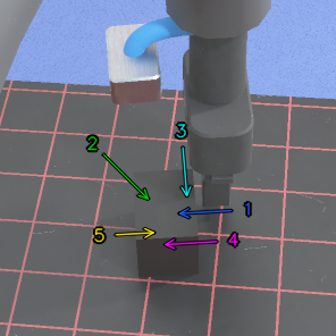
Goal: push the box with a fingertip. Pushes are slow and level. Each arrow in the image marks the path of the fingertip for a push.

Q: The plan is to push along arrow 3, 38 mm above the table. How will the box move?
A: It slides, and turns clockwise by about 10° (seen from above).
